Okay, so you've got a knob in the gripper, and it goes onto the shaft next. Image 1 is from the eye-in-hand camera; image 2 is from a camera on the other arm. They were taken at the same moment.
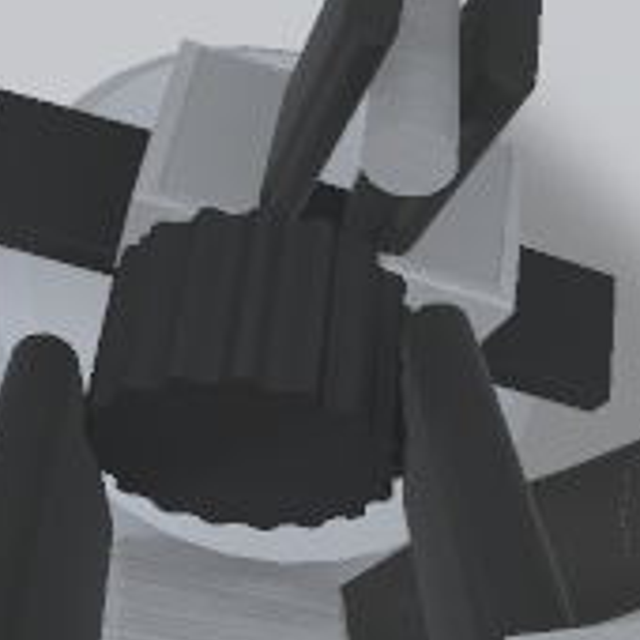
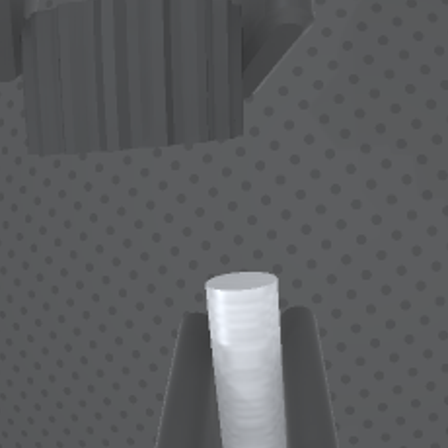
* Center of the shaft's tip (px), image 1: (409, 161)
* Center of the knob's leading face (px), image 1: (261, 303)
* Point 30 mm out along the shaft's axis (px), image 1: (386, 471)
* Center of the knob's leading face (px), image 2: (135, 140)
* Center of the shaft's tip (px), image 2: (241, 280)
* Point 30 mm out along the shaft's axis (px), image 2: (223, 8)
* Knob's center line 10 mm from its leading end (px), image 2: (131, 44)
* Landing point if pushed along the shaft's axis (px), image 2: (152, 294)
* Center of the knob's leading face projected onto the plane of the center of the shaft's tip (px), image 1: (288, 155)
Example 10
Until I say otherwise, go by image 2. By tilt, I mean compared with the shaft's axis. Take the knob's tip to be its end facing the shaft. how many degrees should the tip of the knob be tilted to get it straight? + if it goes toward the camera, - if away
+5°
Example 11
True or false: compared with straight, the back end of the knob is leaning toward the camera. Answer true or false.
true
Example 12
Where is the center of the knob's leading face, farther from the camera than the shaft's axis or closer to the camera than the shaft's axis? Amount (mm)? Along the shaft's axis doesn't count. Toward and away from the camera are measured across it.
2 mm closer
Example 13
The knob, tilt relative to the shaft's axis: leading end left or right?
Left
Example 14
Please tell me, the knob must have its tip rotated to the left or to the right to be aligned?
To the right.
